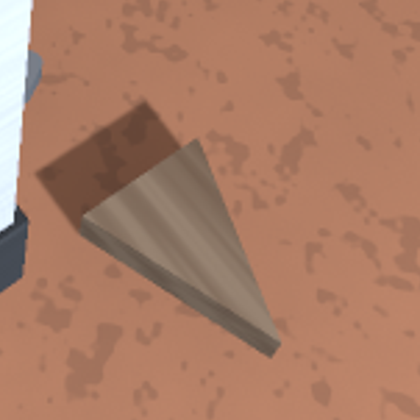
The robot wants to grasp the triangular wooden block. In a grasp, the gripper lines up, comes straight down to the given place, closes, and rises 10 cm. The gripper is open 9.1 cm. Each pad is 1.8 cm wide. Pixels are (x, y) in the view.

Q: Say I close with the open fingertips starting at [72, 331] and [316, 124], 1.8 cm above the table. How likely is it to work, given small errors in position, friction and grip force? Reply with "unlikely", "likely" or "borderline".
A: unlikely
